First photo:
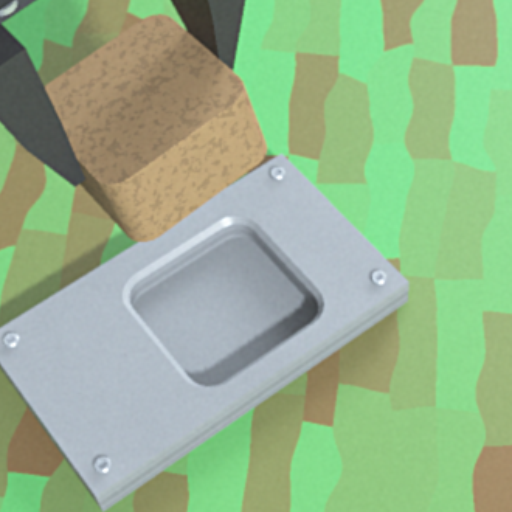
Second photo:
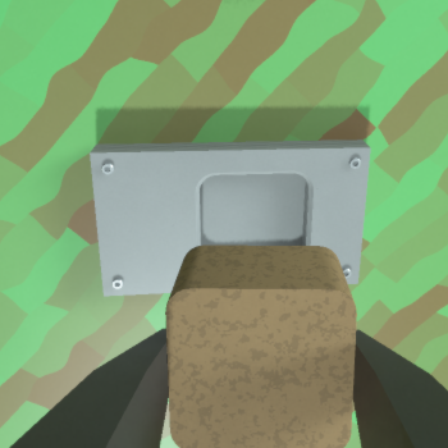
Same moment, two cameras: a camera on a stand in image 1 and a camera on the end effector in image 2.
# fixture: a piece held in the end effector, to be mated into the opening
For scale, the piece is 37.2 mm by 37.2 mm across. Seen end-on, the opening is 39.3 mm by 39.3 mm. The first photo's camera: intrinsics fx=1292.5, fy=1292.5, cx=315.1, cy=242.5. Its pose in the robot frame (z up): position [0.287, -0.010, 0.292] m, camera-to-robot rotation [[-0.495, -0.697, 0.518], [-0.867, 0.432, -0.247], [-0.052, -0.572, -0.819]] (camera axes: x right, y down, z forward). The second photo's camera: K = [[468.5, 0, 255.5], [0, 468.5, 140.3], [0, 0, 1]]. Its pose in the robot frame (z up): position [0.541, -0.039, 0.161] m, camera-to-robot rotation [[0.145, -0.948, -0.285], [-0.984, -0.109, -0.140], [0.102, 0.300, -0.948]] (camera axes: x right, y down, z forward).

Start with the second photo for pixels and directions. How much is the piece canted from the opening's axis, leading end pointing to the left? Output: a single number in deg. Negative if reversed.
-5.3

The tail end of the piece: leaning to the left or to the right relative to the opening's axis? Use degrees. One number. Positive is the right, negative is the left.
-5.3

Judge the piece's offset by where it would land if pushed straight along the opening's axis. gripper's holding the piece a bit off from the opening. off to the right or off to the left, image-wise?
to the left

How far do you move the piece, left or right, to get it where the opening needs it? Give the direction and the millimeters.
3.2 mm right

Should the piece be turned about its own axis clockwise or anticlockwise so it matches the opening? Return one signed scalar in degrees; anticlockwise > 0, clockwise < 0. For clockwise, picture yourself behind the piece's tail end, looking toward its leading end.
-0.5

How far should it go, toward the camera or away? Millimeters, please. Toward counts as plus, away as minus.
-6.5 mm

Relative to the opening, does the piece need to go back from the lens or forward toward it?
Back from the lens, 6.5 mm.

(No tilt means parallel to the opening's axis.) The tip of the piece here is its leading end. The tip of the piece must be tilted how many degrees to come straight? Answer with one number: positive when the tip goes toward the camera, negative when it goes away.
+7.6°

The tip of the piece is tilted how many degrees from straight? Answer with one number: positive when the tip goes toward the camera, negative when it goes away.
-7.6°
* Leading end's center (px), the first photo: (164, 155)
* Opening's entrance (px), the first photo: (222, 298)
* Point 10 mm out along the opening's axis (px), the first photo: (218, 277)
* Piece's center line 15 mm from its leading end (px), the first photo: (143, 111)
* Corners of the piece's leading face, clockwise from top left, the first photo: (56, 159), (185, 68), (276, 150), (140, 250)
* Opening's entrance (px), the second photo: (254, 226)
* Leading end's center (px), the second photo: (260, 317)
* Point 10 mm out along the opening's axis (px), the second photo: (257, 239)
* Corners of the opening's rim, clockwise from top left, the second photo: (198, 177), (310, 174), (305, 270), (201, 275)
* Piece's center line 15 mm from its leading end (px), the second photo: (260, 357)
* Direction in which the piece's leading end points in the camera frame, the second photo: [0.01, -0.19, 0.98]
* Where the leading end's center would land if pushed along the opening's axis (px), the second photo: (242, 212)
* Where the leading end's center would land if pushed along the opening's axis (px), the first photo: (196, 292)
